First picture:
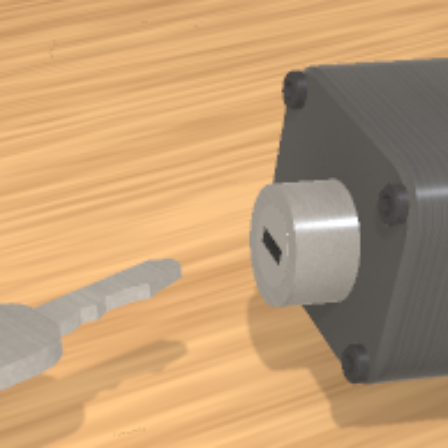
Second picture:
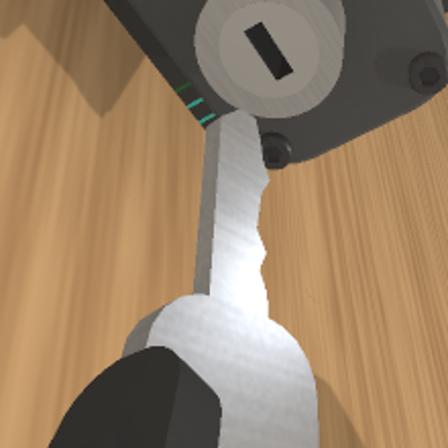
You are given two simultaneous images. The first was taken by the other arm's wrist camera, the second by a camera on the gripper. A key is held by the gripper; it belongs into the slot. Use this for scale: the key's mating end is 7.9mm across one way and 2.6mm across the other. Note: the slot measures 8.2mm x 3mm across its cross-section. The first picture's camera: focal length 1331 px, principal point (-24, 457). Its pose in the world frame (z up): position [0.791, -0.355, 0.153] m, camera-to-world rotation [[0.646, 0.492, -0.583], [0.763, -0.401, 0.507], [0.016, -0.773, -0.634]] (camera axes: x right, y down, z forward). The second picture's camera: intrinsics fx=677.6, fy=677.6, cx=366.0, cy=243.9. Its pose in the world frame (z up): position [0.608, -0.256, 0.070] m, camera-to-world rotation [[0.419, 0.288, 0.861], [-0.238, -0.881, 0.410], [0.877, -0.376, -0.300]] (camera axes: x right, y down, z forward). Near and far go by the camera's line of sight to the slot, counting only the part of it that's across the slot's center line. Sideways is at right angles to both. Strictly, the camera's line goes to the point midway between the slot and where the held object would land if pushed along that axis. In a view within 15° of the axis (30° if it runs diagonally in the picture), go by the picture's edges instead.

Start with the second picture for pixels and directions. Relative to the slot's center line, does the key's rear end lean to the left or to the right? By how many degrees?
11 degrees right
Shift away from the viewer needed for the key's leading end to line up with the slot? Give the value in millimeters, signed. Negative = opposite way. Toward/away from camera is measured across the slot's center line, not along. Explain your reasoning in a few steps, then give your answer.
The second picture: leading end at (240, 118), slot at (269, 51)
The first picture: leading end at (177, 267), slot at (272, 246)
Let g be the gap along the axis, d the offset away from the second picture's camera, and s the offset to the right in the second picture
s ≈ -1.0 mm
In the second picture it looks 8.6 mm out along the axis: 0.4 g + 0.92 d + 0.01 s = 8.6
In the first picture it looks 15.5 mm out along the axis: 0.93 g - 0.05 d - 0.37 s = 15.5
Solving: g = 16.4 mm, d = 2.2 mm
So: -2.2
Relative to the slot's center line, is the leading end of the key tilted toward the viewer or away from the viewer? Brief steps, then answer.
Leading end at (240, 118)
30 mm back along its center line: (229, 350)
If it were straight, that would be at (189, 284)
The difference has a component of 69.3 px away from the viewer
At about 7.66 px/mm, that's 69.3 / 7.66 = 9.0 mm
Its rear end leans asin(9.0 / 30) = 17° that way, so its leading end points toward the viewer
So: Toward
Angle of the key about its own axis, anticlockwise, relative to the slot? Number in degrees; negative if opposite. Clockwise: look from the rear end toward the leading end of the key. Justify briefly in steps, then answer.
Across its leading end, its midline runs from (233, 114) to (248, 123)
Matched to the slot, that would run from (234, 113) to (246, 124)
So it's rolled about 11° anticlockwise
So: 11
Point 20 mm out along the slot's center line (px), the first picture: (156, 255)
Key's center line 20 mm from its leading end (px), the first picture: (76, 310)
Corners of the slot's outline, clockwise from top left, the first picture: (264, 226), (282, 251), (279, 266), (262, 241)
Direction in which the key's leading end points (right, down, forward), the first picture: [0.86, -0.39, 0.32]
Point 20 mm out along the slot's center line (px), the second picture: (249, 120)
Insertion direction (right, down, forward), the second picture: [0.00, -0.62, 0.78]
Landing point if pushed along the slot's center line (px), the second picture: (258, 63)
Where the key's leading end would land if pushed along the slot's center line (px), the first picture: (271, 259)
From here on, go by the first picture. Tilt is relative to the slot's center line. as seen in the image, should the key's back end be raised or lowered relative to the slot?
it should be raised.
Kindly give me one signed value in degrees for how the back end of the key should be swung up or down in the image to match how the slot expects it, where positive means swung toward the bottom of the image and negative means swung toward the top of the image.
-16°
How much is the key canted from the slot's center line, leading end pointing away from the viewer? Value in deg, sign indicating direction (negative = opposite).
13
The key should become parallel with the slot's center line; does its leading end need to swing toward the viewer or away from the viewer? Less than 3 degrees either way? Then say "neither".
Toward
